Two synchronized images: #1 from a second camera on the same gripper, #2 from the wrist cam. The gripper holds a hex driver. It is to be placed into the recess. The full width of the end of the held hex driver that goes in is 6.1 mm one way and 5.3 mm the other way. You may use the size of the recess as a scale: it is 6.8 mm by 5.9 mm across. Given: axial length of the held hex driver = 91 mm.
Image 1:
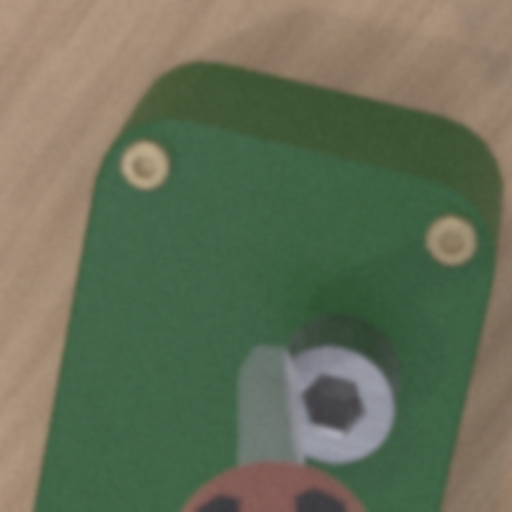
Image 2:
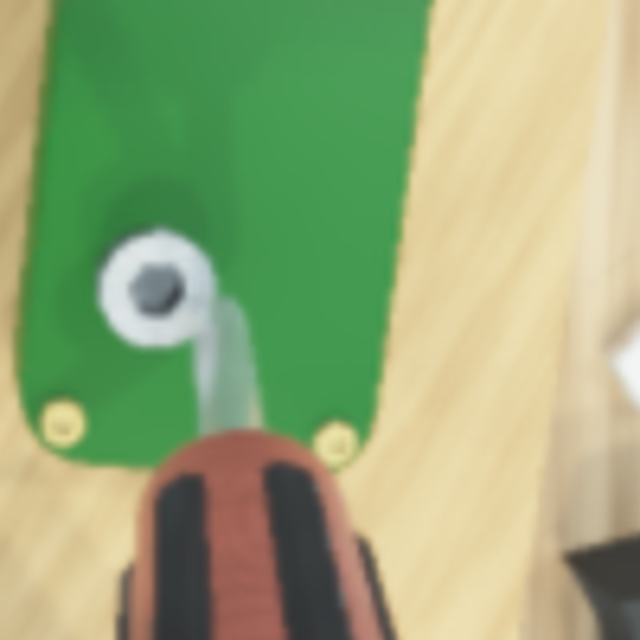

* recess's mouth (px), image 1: (332, 405)
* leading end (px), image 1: (268, 370)
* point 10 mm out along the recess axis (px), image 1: (320, 452)
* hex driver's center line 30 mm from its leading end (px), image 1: (271, 474)
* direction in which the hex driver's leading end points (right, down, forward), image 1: [-0.01, -0.03, 1.00]
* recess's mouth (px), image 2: (158, 290)
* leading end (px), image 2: (219, 318)
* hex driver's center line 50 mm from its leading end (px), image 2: (241, 522)
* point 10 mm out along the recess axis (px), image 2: (171, 305)
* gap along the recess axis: 0.8 mm
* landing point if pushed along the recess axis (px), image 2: (218, 317)
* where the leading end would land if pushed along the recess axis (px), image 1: (269, 367)
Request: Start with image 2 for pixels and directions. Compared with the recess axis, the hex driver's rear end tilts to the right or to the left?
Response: left
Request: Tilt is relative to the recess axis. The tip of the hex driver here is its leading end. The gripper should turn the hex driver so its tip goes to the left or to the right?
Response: So the tip goes to the left.
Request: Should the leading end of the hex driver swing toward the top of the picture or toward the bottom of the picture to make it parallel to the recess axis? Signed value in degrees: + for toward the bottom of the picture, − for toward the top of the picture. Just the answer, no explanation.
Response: 9
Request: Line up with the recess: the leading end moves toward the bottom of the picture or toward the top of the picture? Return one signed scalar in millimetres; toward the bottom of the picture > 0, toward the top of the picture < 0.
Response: -3.3
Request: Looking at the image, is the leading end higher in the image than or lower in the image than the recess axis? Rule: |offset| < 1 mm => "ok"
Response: lower
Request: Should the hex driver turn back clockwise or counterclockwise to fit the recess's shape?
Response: clockwise
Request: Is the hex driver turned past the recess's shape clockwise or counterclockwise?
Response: counterclockwise
